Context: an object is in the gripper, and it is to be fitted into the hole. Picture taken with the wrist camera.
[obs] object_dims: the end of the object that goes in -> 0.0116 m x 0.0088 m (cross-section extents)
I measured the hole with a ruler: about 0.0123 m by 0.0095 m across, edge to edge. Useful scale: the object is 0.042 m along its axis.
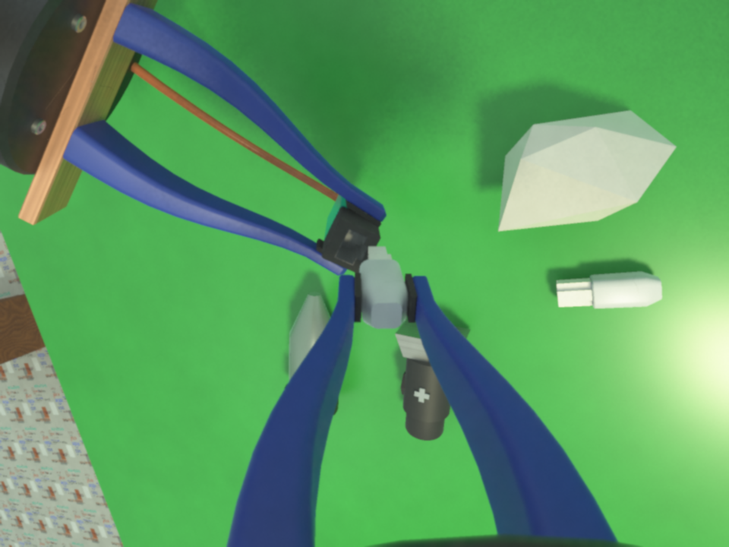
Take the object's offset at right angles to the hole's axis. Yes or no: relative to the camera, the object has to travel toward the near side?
Yes
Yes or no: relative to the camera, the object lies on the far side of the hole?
Yes
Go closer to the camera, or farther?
Closer.
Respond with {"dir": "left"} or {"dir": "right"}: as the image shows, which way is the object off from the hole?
{"dir": "right"}
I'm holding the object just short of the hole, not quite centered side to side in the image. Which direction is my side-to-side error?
Rightward.
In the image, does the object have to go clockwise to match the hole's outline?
Yes.
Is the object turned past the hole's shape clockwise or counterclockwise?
counterclockwise
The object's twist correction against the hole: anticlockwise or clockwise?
The twist correction is clockwise.
